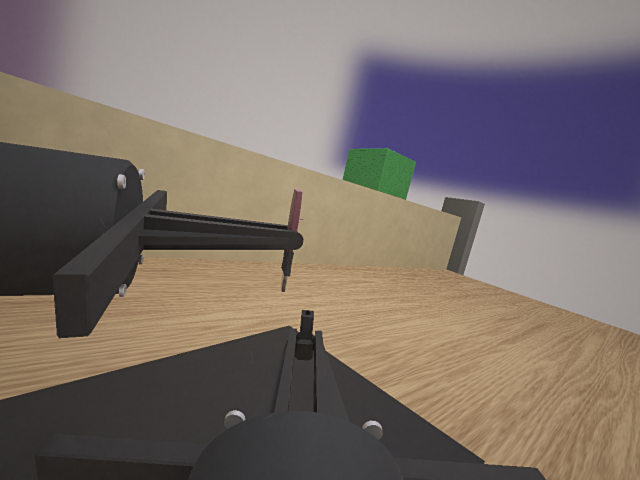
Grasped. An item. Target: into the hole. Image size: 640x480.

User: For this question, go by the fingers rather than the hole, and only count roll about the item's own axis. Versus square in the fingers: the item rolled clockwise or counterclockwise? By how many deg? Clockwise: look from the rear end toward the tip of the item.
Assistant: Unclear from this view: probably between 11° clockwise and 50° counterclockwise. I'd look again from closer, or from another side.
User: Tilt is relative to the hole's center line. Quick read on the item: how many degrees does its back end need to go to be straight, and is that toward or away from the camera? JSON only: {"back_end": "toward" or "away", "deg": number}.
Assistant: {"back_end": "away", "deg": 11}
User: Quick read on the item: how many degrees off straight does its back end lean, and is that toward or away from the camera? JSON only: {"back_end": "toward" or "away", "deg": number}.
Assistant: {"back_end": "toward", "deg": 11}
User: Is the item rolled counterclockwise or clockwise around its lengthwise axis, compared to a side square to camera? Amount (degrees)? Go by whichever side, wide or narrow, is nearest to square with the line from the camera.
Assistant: Hard to tell from this view: probably between 23° clockwise and 38° counterclockwise. I'd look again from closer, or from another side.
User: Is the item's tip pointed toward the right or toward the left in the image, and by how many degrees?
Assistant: Toward the left, 4°
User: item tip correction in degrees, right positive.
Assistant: 4
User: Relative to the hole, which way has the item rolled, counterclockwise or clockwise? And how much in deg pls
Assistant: Can't tell exactly from this view: probably between 4° counterclockwise and 66° counterclockwise. I'd look again from closer, or from another side.
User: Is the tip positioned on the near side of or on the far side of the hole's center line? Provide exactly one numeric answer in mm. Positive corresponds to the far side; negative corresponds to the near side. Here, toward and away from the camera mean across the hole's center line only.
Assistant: 13.3
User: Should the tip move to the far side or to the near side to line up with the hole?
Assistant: Near side
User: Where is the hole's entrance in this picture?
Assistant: (307, 313)
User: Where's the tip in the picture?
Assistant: (282, 290)
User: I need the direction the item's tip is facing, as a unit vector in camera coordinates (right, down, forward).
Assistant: [-0.17, 0.93, 0.32]
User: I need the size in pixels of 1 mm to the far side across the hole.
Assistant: 0.8
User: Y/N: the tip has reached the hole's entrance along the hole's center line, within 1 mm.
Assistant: No
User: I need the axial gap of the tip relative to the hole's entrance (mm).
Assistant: 6.8 mm
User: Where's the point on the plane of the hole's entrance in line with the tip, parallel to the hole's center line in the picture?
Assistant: (281, 301)
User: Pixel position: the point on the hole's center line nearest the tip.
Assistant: (308, 300)
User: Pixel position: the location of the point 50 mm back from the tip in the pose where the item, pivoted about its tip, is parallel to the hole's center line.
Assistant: (289, 200)
